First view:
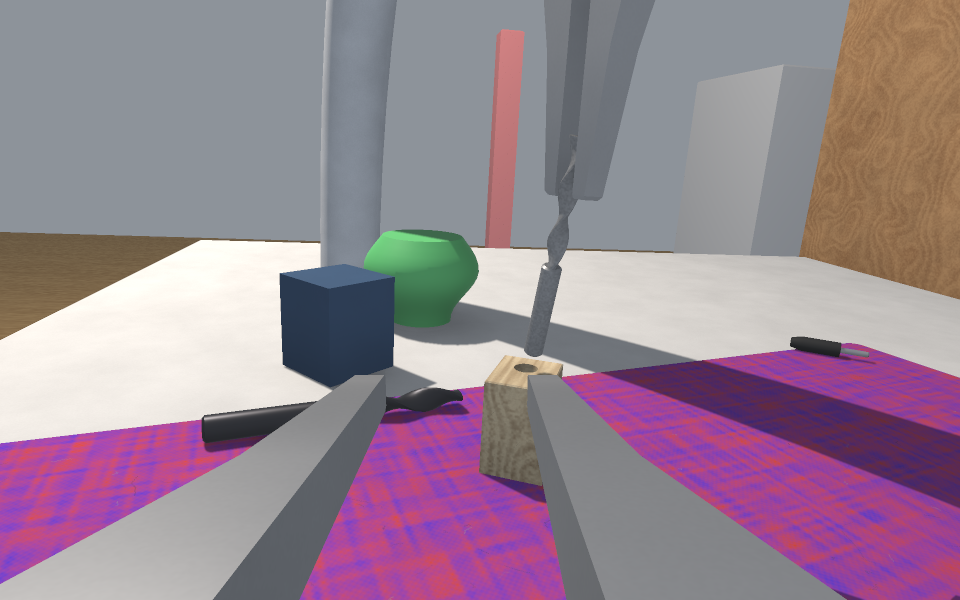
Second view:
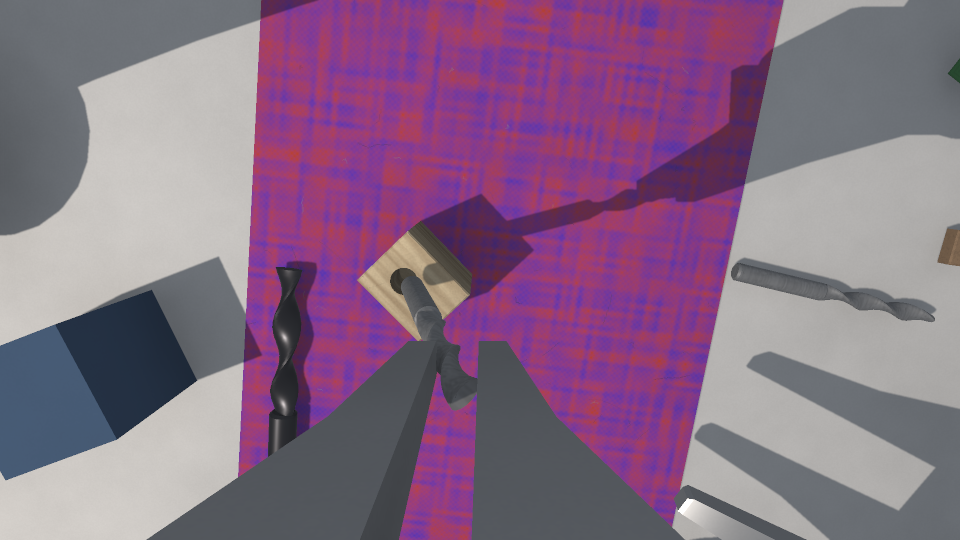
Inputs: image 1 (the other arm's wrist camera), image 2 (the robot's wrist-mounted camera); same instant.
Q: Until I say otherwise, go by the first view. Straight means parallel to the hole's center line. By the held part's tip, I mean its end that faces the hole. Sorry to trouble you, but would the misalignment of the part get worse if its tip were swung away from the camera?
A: Yes

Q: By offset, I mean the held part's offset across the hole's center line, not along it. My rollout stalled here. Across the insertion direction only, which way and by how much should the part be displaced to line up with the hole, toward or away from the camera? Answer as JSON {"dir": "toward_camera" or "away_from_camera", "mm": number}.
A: {"dir": "away_from_camera", "mm": 3.3}

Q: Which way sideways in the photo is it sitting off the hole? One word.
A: right

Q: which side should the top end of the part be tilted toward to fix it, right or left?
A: left

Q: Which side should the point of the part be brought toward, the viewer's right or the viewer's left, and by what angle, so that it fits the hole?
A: The viewer's right, 7°
